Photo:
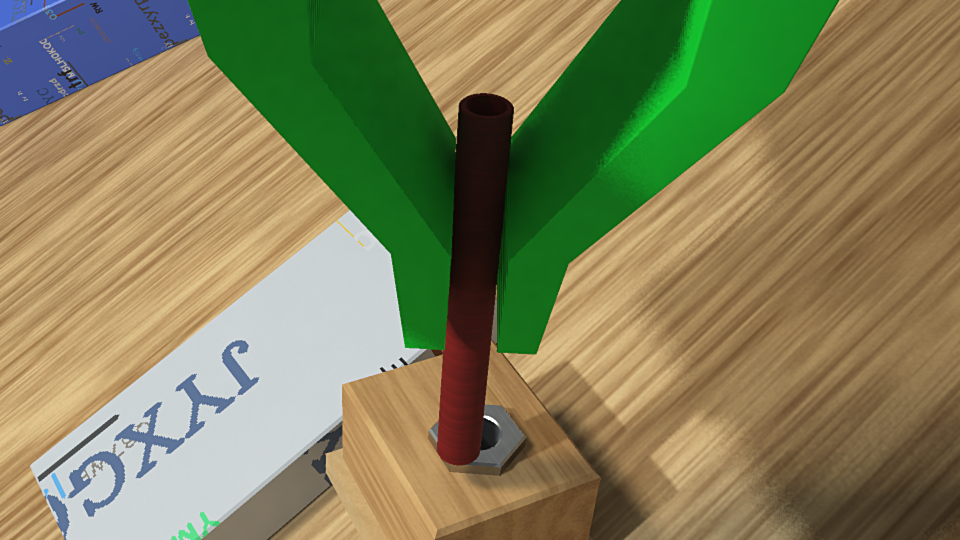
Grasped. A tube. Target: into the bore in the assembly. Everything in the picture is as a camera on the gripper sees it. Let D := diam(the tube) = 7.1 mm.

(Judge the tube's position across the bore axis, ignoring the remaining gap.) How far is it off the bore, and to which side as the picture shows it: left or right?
2.9 mm to the left
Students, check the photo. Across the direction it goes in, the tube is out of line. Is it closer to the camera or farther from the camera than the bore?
Closer
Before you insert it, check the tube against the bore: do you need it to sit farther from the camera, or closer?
Farther
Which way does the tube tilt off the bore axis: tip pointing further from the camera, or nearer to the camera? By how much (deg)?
0 degrees
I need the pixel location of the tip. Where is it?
(458,449)
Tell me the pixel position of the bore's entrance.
(477,432)
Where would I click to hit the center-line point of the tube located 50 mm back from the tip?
(479,193)
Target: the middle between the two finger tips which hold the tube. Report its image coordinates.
(472,289)
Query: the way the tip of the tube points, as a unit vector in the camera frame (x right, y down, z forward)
[-0.07, 0.79, 0.60]
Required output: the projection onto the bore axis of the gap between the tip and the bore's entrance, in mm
3.4 mm
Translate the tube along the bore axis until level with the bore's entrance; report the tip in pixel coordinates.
(457,463)
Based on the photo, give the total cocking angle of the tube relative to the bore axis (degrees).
0 degrees
